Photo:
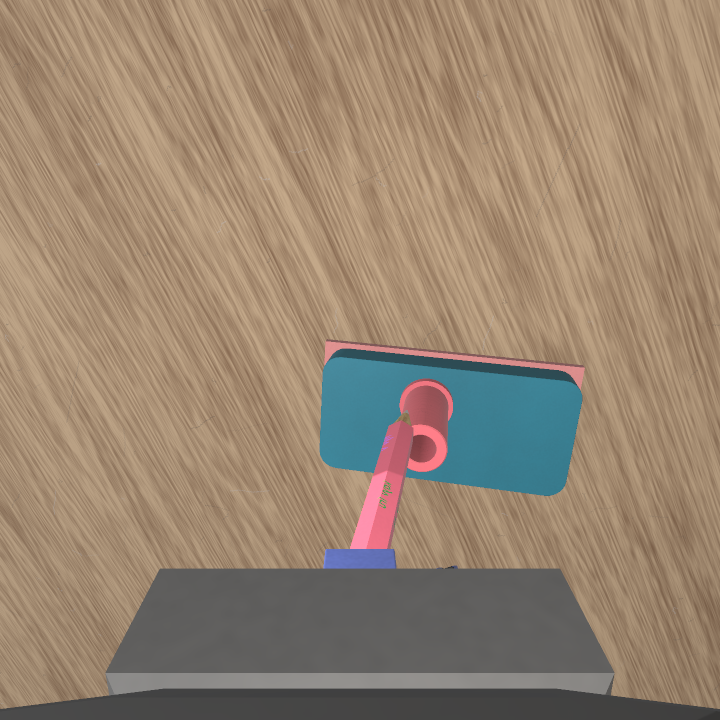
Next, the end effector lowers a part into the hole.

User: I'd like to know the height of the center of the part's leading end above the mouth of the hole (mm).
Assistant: 10 mm
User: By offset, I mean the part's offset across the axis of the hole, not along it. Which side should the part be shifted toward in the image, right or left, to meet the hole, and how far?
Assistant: Right, 7 mm
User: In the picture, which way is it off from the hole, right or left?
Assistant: left
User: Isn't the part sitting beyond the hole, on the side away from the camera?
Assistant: No
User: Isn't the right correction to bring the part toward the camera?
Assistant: No
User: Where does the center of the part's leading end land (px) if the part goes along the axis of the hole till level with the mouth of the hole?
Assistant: [409, 399]
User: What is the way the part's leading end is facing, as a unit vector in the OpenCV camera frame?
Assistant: [0.19, -0.32, 0.93]
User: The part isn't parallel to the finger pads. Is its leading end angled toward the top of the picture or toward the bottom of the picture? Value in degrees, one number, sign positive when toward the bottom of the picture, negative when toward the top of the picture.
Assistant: -2
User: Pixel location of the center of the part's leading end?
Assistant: [406, 411]
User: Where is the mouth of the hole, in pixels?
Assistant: [421, 449]
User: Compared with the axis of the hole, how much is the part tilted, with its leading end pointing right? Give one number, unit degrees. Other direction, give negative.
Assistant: 1
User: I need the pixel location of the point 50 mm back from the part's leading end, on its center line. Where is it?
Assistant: [384, 495]
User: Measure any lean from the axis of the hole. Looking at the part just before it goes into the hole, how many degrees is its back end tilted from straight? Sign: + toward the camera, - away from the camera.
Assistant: -2°
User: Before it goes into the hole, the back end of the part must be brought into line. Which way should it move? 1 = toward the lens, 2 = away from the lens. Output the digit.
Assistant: 1
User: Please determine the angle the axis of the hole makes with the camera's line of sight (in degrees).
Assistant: 26°
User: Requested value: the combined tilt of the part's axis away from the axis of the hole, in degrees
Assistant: 2°
